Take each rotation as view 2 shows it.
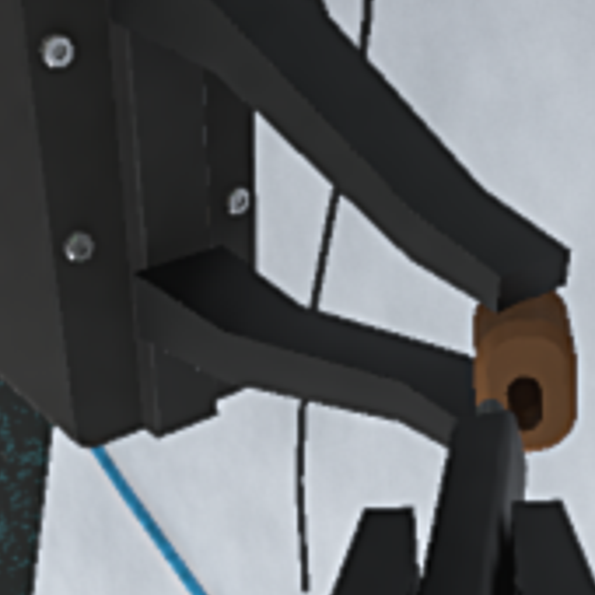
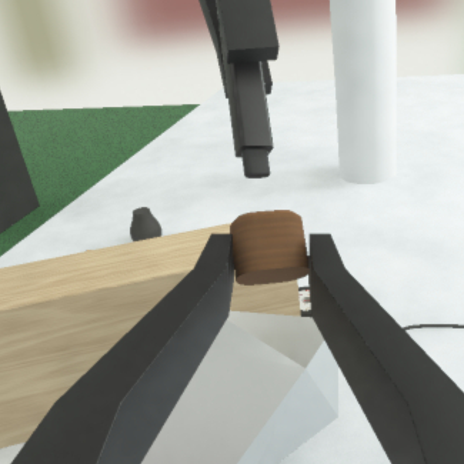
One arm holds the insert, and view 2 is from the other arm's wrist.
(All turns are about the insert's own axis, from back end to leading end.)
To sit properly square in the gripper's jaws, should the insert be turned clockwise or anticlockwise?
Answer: anticlockwise
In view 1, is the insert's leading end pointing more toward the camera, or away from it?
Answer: away
